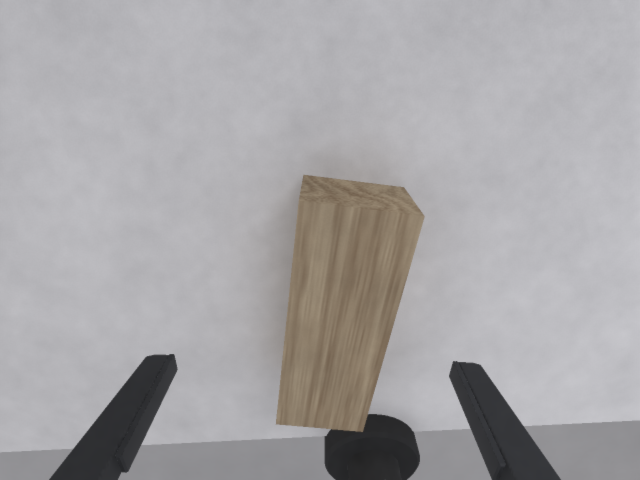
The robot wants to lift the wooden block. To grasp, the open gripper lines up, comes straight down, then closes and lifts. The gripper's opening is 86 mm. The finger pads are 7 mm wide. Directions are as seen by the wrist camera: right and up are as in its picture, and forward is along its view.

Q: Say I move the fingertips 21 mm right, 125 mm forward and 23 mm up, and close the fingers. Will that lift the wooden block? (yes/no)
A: yes

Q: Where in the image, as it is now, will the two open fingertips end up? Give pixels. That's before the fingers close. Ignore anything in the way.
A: [285, 261] and [410, 265]

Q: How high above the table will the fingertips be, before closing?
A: 7 mm

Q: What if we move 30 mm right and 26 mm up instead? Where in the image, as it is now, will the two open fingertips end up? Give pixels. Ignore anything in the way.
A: [272, 277] and [546, 284]

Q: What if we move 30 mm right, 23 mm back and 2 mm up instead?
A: [260, 388] and [610, 396]

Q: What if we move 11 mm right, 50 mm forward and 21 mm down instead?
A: [246, 368] and [432, 373]

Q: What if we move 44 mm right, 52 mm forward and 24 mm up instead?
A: [317, 270] and [500, 275]
